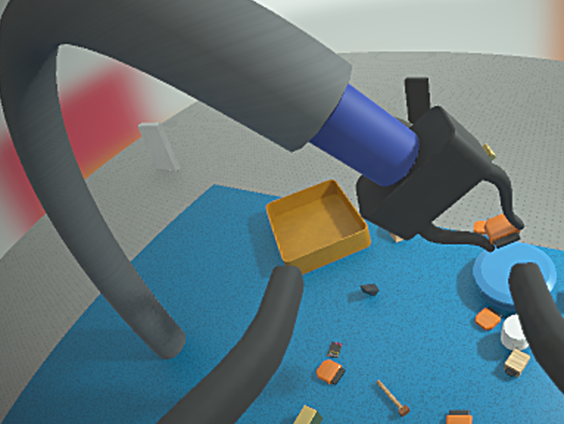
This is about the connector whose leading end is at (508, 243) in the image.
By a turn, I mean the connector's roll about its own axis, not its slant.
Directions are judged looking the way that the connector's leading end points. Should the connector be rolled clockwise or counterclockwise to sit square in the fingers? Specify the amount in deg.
Clockwise, 26°
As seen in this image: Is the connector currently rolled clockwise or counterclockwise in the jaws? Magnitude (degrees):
Clockwise, 26°
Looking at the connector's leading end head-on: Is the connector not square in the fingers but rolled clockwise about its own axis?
Yes
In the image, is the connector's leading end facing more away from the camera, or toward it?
Toward
